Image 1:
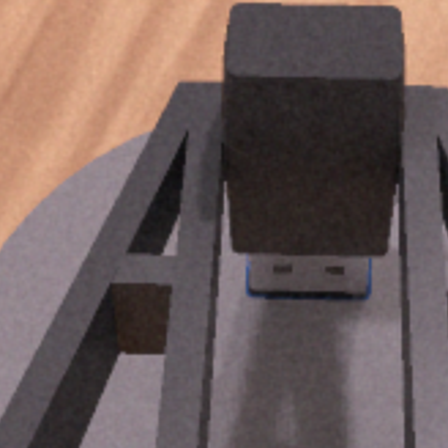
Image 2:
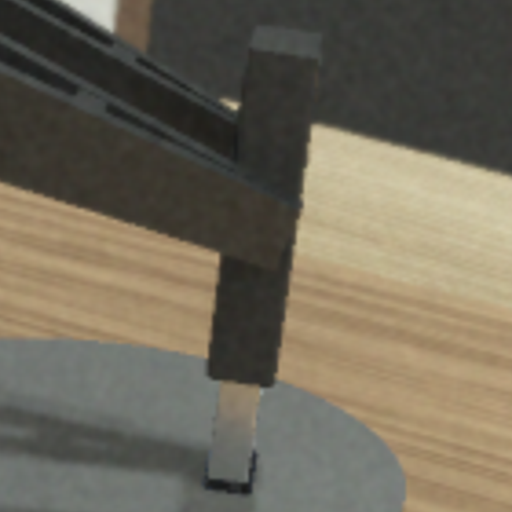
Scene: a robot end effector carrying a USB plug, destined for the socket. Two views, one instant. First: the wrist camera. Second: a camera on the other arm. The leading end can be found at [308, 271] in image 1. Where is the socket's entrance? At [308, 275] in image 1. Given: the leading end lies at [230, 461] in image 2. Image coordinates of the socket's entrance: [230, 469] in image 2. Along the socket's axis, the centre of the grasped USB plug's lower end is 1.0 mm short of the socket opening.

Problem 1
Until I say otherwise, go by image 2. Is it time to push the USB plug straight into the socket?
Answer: Yes. It's lined up and straight, so slide it straight in.
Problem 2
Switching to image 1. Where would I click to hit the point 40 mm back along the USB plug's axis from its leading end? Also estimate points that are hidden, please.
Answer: [313, 78]
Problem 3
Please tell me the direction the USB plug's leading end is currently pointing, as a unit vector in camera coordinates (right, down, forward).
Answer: [0.01, 0.48, 0.88]
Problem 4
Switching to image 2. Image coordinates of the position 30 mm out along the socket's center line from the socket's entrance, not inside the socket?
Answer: [265, 208]
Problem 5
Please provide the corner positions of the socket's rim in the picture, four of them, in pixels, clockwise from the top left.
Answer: [212, 446], [255, 452], [248, 494], [204, 488]
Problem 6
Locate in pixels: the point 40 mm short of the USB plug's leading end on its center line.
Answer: [278, 102]
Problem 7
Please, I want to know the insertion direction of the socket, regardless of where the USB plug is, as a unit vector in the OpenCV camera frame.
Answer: [-0.13, 0.87, 0.48]
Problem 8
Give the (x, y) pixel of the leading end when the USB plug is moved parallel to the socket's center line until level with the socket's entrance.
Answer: [229, 469]
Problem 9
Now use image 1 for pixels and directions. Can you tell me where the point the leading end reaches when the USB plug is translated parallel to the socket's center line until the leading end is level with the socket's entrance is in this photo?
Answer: [308, 275]
